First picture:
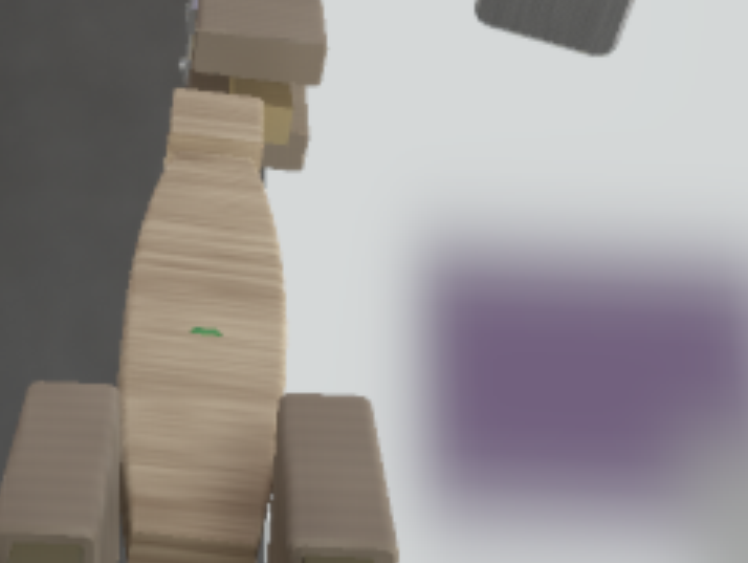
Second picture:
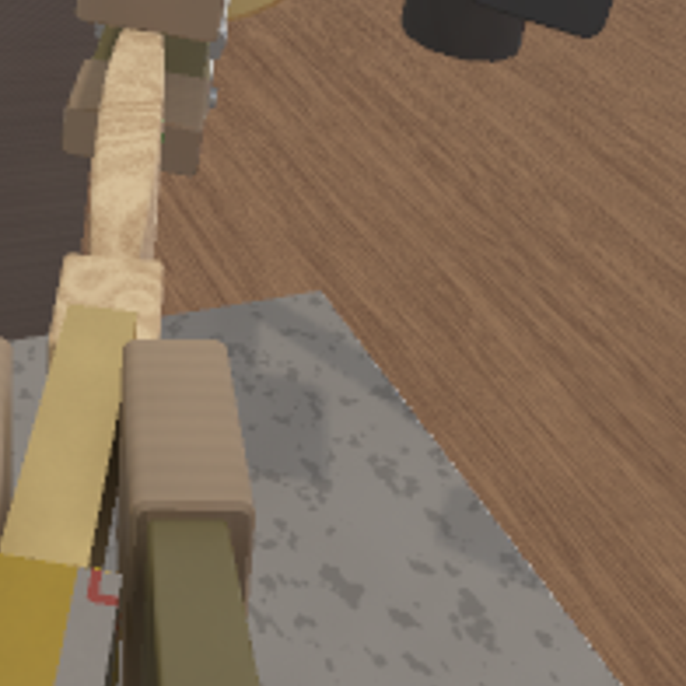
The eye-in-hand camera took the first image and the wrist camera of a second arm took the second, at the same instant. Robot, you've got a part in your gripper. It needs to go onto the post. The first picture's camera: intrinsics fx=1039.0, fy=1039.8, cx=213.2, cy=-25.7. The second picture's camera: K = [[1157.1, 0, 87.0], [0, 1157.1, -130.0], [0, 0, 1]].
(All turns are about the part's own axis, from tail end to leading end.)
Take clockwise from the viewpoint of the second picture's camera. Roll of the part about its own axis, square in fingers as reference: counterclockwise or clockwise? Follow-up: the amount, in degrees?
4° counterclockwise
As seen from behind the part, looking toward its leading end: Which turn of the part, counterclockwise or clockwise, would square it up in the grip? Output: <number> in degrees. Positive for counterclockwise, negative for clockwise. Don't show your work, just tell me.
4
